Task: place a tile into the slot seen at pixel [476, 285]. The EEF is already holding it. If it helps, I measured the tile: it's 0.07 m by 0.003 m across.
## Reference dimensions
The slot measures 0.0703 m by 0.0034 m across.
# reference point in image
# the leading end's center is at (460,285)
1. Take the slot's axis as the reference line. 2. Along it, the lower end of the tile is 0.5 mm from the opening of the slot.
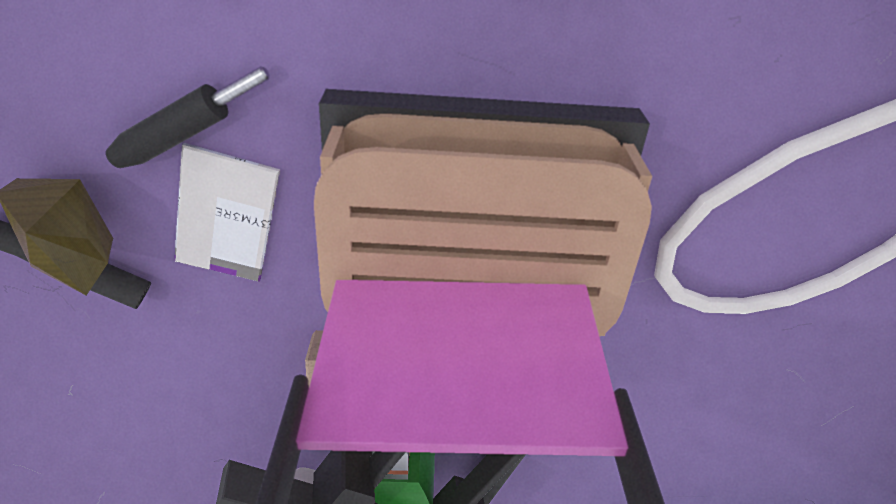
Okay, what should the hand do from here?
Swing the tile's tail end 2.5° nearer to the camera, pivoting on its leading end. Twist it 2.7° clockwise, as seen from its tail end. Move the tile 4.5 mm to the right and 0.5 mm further from the camera. Then guide it straight in.
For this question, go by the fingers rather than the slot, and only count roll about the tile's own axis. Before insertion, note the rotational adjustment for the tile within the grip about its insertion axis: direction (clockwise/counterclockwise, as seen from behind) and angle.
Clockwise, 2.4°
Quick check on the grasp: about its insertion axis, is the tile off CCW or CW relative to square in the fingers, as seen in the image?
CCW
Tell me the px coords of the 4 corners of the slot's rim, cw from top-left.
(351,274), (601,287), (598,296), (352,283)
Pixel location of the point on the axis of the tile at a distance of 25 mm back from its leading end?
(461,352)
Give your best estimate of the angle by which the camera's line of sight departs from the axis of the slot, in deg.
38.9
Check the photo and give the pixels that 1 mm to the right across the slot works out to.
3.5
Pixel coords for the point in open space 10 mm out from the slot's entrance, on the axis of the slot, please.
(478,309)
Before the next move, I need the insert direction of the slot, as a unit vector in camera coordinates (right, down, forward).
[0.00, -0.58, 0.81]
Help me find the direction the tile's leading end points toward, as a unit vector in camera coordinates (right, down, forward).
[0.01, -0.62, 0.79]
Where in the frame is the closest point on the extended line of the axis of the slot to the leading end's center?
(476,286)
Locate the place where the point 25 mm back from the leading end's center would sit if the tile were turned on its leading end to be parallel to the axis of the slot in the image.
(462,349)
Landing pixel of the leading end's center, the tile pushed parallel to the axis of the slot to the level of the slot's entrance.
(460,284)
